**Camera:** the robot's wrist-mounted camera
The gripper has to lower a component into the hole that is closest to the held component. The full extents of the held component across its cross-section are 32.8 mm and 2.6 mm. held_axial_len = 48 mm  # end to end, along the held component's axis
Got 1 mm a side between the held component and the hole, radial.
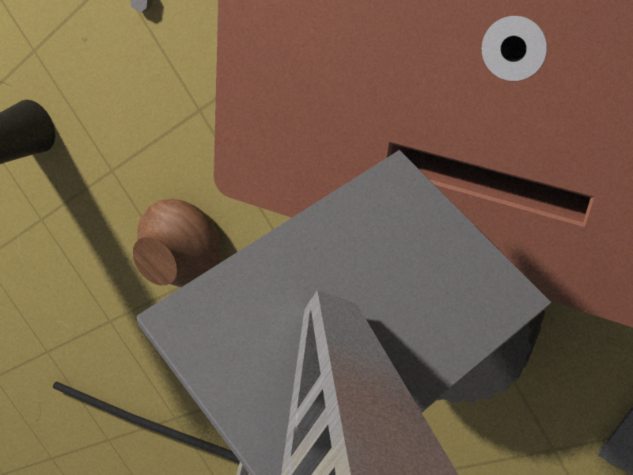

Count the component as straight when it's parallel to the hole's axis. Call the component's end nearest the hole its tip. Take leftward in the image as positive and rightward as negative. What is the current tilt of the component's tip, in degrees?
-25°

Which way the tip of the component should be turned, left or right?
It should be turned to the left.

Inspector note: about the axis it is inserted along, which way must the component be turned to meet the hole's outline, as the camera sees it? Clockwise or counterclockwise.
counterclockwise

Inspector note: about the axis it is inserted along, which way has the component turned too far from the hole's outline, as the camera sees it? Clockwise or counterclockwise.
clockwise

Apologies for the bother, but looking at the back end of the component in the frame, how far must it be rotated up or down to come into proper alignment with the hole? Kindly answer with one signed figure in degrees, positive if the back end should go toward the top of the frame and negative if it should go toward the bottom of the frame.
+15°

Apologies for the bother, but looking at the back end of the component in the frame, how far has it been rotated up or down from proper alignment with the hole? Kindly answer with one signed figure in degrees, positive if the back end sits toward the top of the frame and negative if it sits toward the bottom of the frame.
-15°

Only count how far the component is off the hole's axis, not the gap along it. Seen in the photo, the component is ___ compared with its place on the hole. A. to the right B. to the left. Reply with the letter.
A

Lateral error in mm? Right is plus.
3 mm

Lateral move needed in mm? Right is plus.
-3 mm
